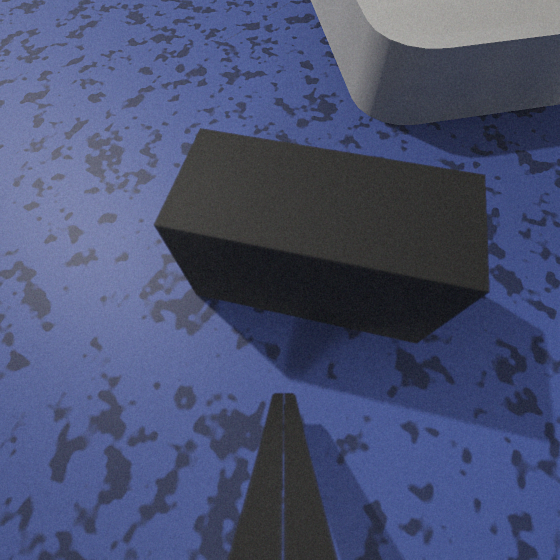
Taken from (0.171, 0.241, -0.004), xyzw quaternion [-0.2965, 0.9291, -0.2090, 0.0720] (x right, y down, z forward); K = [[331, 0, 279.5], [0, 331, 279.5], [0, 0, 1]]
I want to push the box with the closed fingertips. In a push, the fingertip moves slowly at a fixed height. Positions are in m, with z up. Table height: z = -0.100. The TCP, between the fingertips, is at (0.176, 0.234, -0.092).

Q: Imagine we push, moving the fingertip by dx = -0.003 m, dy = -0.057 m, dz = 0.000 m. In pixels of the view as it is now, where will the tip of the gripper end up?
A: (399, 245)

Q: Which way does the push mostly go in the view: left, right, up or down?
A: up

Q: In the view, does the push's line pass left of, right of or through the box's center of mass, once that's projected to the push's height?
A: Right of it

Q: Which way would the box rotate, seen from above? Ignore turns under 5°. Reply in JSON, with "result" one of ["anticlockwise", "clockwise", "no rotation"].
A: {"result": "anticlockwise"}
